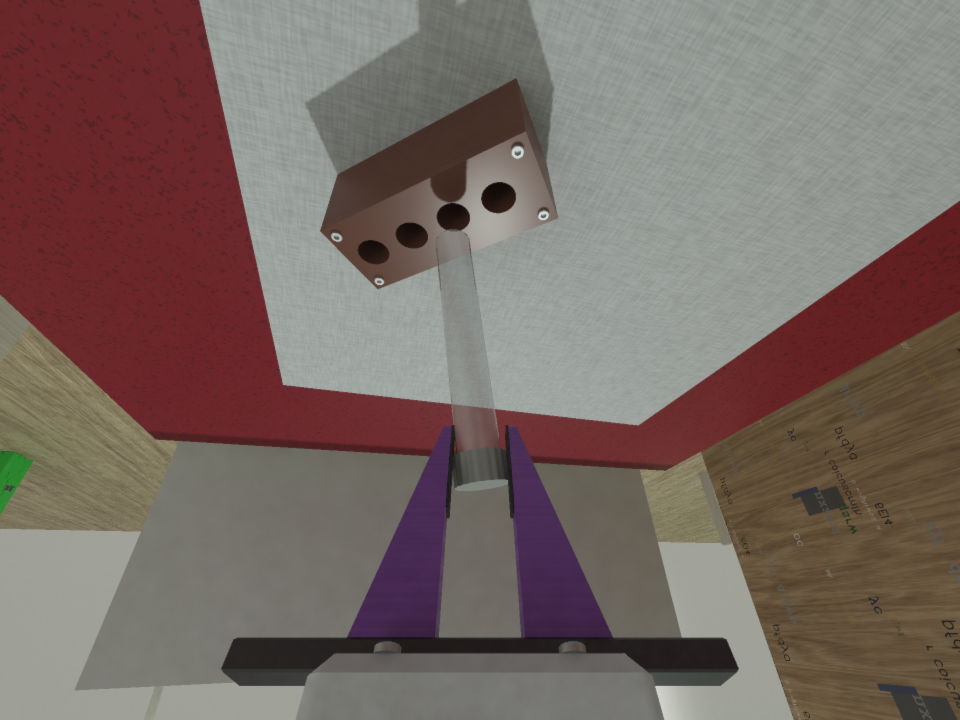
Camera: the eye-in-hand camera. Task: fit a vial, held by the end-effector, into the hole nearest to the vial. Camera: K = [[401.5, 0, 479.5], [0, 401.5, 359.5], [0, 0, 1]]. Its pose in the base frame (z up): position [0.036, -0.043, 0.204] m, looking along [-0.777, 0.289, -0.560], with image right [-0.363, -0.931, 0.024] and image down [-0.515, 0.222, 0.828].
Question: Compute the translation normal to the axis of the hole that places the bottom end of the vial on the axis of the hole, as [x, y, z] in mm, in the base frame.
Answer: [-1.8, 0.5, 0.0]
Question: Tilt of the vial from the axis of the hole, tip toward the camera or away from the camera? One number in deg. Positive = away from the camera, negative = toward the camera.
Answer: -8
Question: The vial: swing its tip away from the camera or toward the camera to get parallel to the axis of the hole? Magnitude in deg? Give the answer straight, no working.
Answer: away, 8°
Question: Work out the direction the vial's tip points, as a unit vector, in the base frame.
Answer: [0.17, 0.05, -0.99]
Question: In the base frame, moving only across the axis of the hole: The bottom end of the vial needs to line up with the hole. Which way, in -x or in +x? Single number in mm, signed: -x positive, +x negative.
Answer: 1.8
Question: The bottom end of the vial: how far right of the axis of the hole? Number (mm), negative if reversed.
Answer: -0.3
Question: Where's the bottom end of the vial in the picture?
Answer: [452, 240]
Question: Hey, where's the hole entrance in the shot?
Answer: [453, 217]
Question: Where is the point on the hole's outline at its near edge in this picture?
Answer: [453, 203]
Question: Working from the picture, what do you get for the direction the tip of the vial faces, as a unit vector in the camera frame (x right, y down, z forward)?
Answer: [-0.13, -0.89, 0.44]
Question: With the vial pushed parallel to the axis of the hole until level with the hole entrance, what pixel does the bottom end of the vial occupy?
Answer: [452, 214]
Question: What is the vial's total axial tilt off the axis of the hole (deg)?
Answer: 10°
